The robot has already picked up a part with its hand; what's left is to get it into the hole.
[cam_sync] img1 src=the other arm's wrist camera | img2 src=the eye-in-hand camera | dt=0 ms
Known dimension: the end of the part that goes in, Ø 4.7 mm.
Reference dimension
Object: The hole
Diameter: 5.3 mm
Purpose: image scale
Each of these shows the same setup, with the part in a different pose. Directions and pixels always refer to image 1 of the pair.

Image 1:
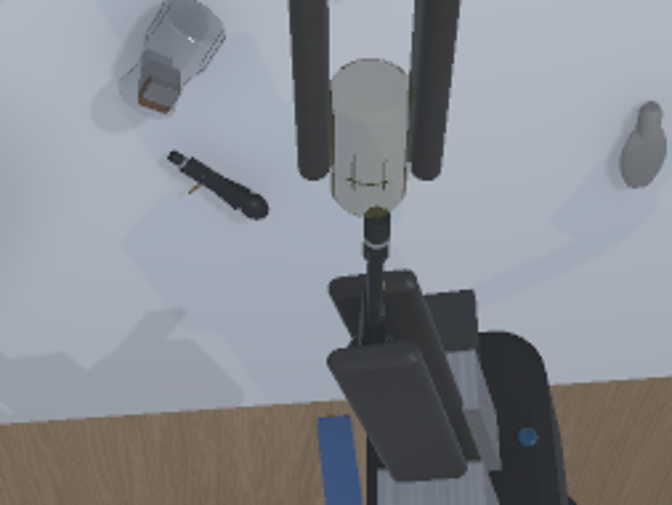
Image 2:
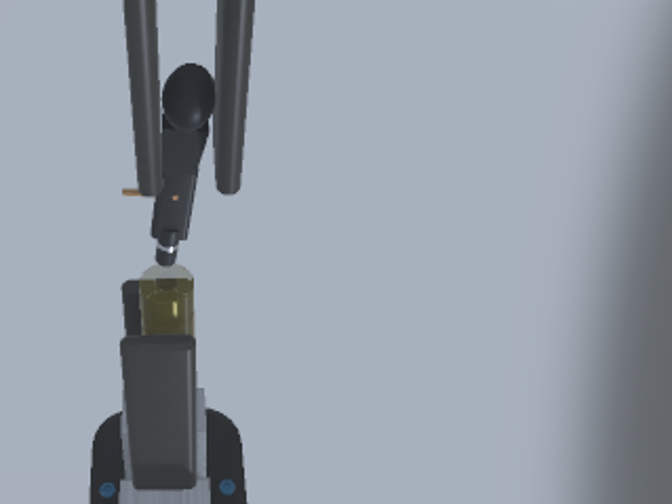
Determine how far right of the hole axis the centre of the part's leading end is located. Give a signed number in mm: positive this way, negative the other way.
+1.7
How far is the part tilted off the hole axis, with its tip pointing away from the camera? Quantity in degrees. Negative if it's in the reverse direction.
+7.4
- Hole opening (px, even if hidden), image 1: (368, 186)
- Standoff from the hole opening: 9.0 mm

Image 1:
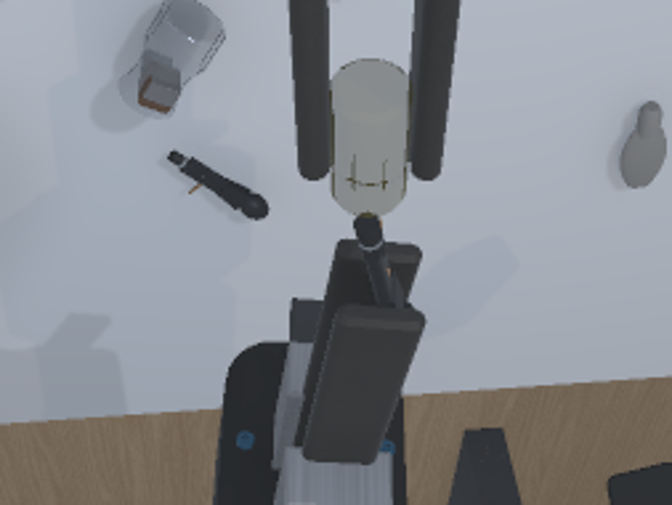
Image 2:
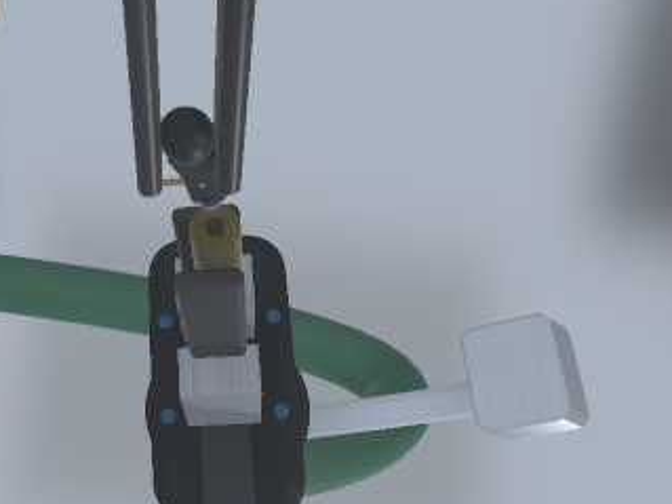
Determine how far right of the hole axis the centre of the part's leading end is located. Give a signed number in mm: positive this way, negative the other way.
-0.2
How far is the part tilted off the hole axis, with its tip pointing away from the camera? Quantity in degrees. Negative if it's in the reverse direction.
-4.5
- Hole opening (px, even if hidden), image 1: (368, 186)
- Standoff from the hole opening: 11.3 mm

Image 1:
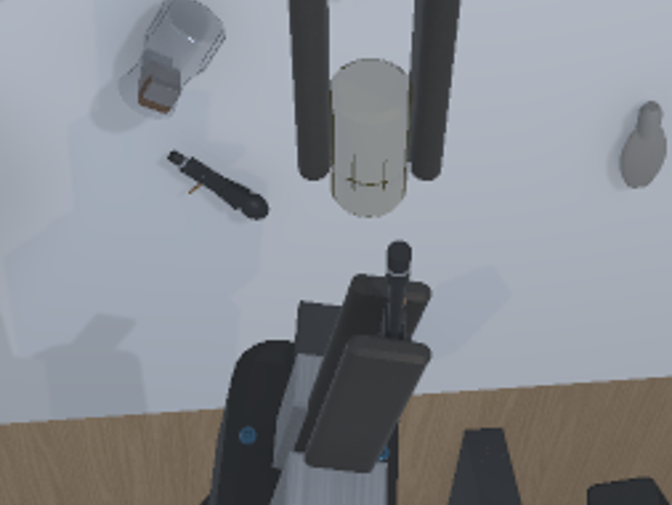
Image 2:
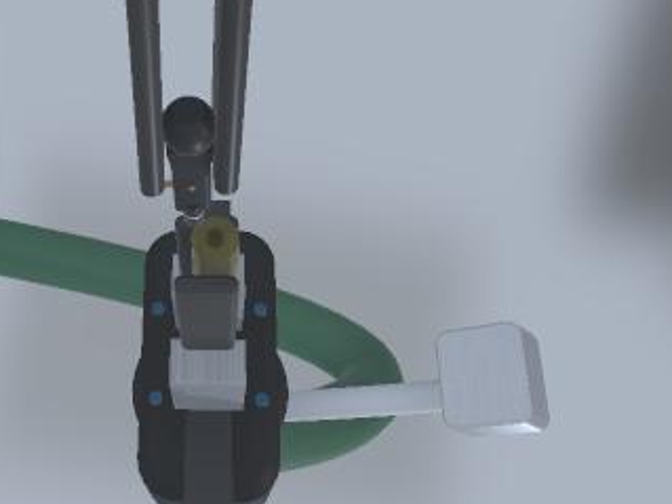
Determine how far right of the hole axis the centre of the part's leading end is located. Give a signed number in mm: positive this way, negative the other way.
+6.0
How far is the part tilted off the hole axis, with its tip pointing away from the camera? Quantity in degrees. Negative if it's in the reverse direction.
0.0
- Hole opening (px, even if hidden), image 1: (368, 186)
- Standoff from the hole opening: 28.1 mm
